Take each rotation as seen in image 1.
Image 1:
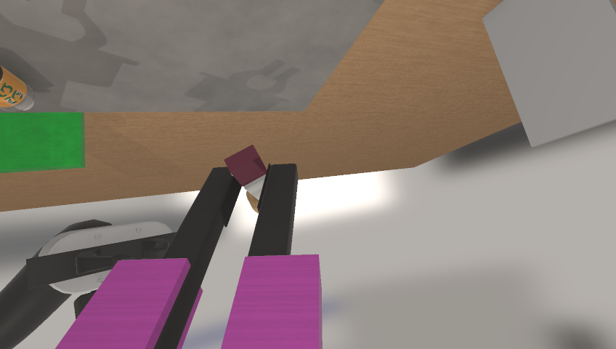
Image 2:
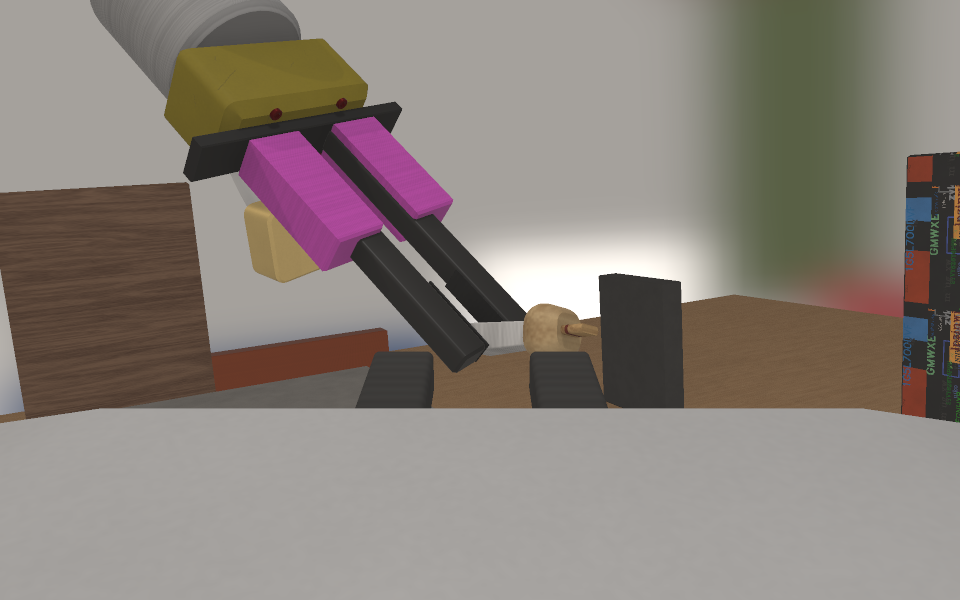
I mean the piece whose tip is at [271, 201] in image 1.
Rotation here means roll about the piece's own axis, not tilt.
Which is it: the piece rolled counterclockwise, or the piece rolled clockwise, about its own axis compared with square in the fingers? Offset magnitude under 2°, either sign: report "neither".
Counterclockwise

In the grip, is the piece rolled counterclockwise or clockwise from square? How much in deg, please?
Counterclockwise, 29°
